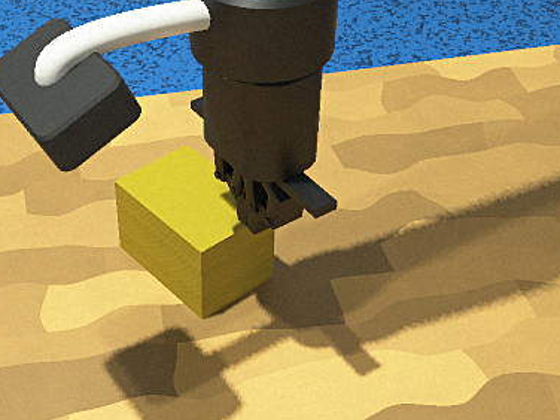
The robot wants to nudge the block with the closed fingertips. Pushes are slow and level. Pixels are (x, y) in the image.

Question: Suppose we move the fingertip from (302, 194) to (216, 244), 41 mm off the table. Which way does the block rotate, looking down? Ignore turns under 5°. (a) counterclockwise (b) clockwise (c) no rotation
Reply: b

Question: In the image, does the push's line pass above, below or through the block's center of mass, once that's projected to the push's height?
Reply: Below it

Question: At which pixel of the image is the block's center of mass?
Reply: (194, 228)
